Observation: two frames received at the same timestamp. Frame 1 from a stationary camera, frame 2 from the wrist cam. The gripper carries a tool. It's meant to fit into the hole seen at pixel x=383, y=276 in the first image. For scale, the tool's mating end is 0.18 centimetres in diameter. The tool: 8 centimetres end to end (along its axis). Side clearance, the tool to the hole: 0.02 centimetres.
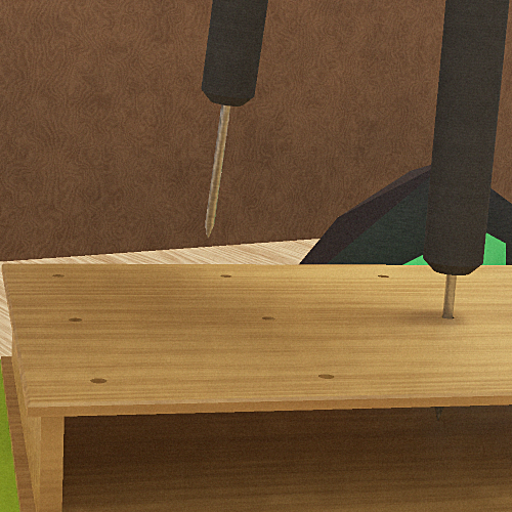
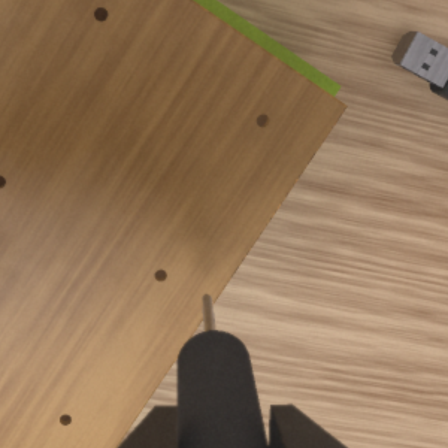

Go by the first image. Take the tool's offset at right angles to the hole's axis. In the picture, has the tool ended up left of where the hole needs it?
Yes
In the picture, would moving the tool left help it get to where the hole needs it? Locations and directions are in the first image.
No
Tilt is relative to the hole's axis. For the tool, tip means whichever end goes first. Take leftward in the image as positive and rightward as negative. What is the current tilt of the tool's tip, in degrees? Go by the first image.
5.3°
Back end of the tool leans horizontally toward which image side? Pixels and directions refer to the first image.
Right
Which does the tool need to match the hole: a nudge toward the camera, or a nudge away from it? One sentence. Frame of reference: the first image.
It needs a nudge away from the camera.
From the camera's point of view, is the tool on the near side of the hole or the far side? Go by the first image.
The near side.
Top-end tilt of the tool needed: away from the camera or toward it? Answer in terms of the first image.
The top end needs tilting 4.9° away from the camera.
